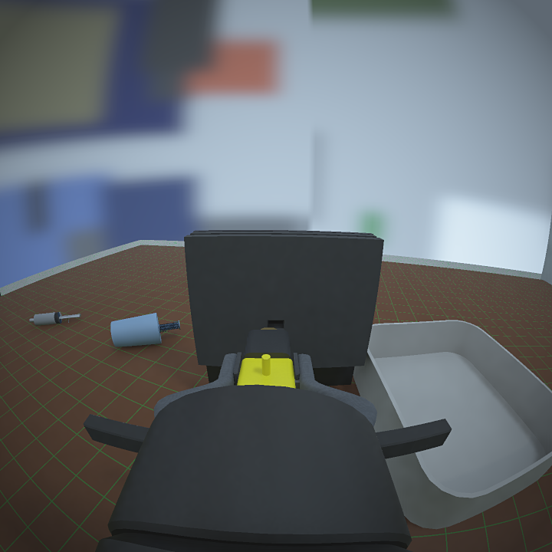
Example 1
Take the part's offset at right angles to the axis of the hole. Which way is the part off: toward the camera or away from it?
Toward the camera, 6 mm.
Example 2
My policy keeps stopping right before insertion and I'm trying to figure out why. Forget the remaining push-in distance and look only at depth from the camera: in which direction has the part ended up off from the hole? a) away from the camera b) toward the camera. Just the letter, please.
b
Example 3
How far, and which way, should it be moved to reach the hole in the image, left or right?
4 mm right
